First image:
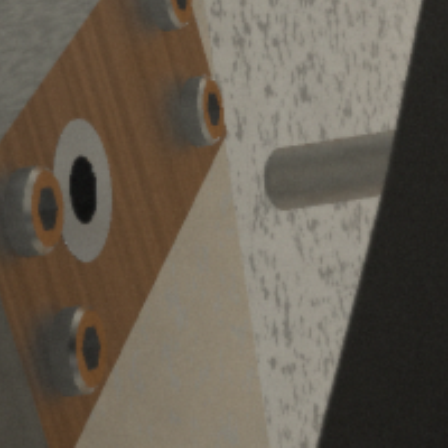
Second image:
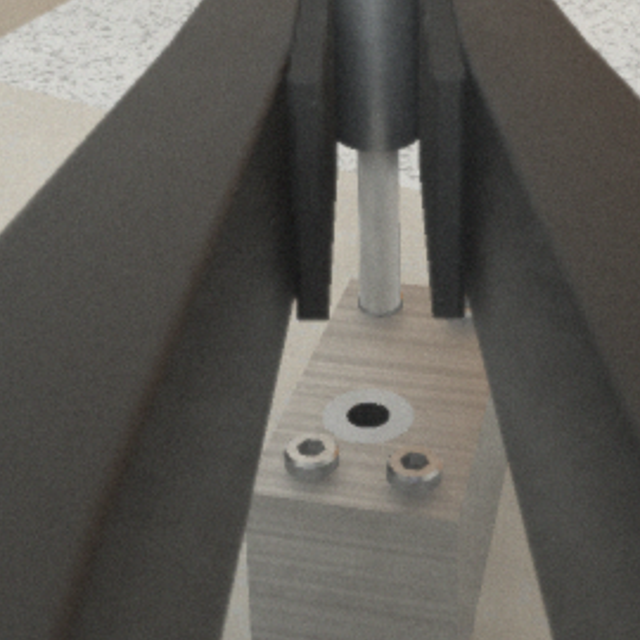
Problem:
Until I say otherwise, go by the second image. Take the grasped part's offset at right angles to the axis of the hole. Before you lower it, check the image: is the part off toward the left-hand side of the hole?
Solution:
No
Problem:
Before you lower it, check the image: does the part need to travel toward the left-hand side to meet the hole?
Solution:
Yes
